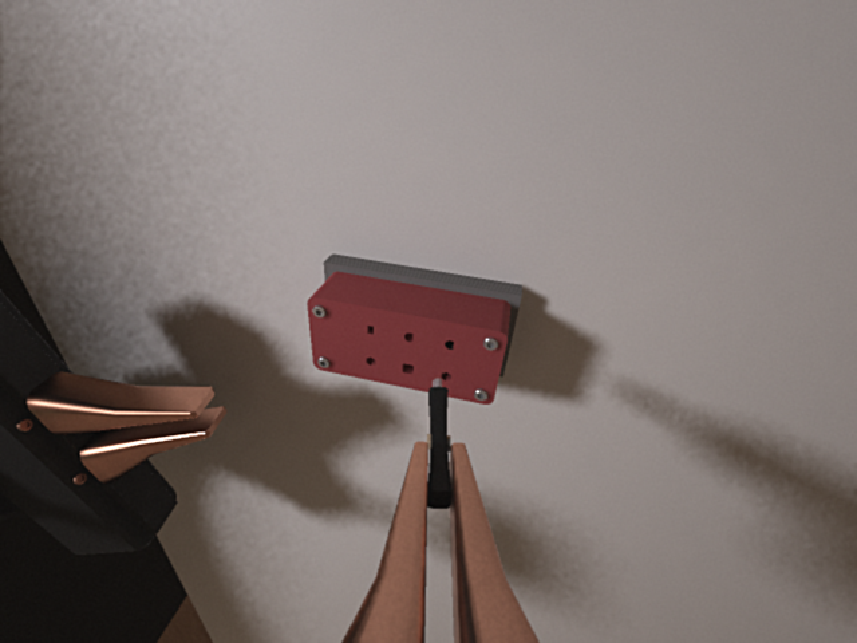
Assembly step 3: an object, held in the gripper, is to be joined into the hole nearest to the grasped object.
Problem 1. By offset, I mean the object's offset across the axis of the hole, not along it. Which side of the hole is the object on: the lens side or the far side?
the lens side
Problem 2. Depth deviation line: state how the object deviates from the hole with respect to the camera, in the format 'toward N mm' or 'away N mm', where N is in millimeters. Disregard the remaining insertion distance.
toward 1.4 mm
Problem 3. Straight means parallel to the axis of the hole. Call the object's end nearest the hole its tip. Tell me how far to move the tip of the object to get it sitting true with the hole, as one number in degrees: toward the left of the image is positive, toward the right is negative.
-12°
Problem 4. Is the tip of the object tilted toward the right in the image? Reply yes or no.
no
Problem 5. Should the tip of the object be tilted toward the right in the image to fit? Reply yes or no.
yes
